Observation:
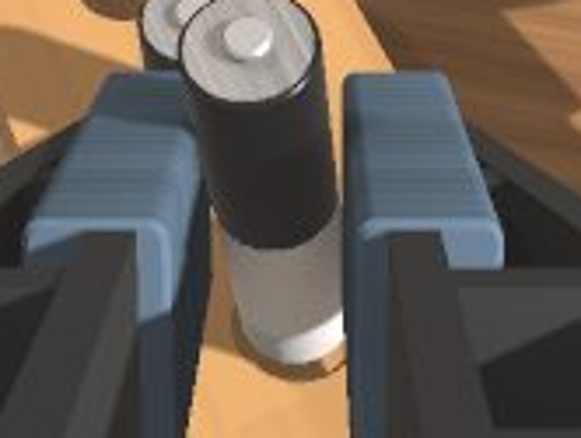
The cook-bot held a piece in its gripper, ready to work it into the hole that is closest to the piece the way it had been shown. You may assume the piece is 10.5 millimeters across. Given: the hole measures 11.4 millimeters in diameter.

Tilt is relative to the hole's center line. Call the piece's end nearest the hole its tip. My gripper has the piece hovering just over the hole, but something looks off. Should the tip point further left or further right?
Further left.

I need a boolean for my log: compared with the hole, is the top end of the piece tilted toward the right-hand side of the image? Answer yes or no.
no
